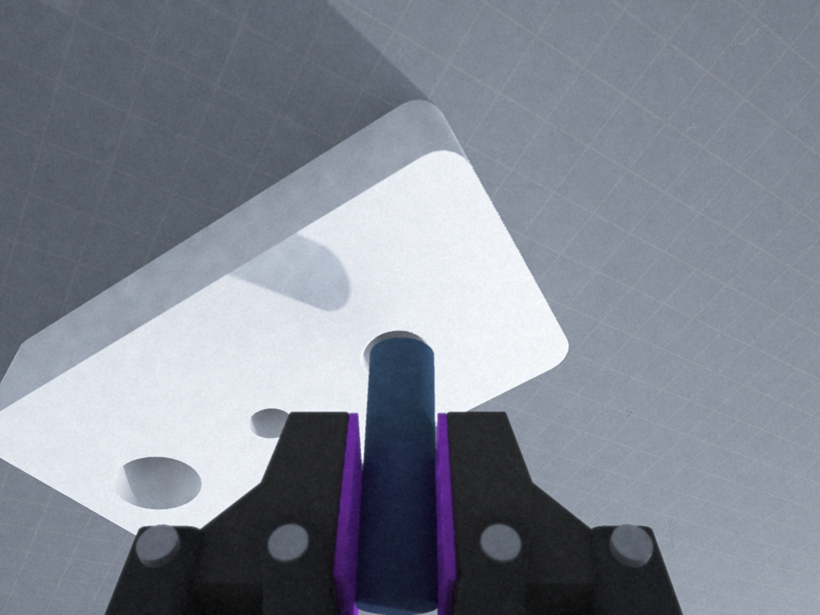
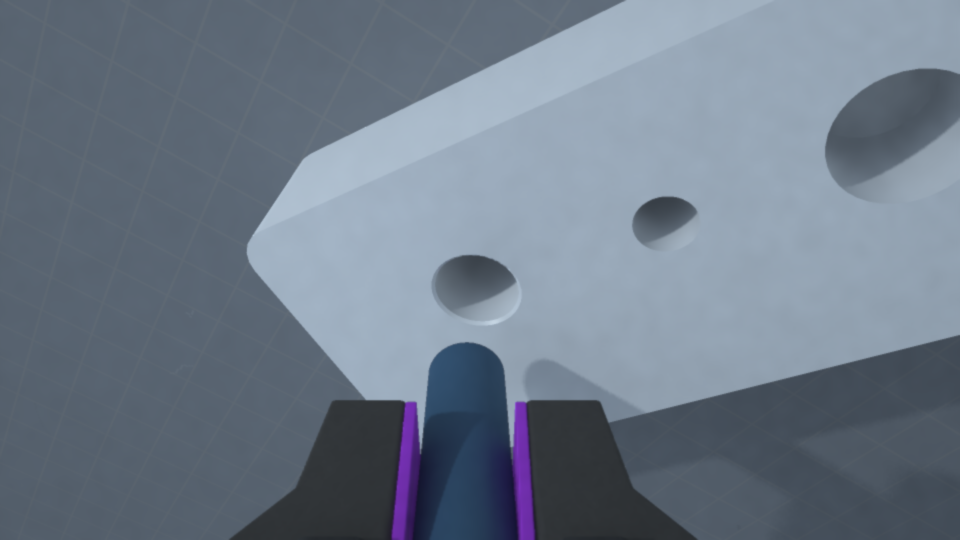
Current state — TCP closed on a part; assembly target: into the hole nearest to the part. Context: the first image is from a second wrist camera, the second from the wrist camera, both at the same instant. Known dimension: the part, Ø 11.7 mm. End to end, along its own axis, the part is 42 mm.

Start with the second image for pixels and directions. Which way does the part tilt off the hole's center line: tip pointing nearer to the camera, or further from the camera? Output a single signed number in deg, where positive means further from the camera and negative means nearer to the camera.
16
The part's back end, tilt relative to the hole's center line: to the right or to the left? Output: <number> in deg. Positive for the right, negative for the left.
6
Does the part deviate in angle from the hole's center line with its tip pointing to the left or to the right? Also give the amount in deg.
Left, 6 degrees
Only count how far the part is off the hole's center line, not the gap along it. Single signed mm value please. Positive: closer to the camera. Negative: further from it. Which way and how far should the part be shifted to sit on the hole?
8.8
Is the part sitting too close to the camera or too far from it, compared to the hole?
Too far
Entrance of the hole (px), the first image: (395, 357)
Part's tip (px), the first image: (402, 355)
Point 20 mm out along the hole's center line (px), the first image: (410, 432)
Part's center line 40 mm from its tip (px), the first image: (396, 594)
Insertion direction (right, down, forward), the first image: [-0.15, -0.60, 0.79]
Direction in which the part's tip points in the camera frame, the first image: [0.01, -0.79, 0.61]
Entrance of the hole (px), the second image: (476, 291)
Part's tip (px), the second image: (466, 375)
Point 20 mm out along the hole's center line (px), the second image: (453, 384)
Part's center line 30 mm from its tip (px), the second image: (465, 508)
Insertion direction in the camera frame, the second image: [0.15, -0.61, 0.78]
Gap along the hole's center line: 9.6 mm
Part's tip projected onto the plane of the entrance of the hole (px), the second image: (476, 333)
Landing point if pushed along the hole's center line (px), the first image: (395, 322)
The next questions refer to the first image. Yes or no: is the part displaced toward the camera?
Yes
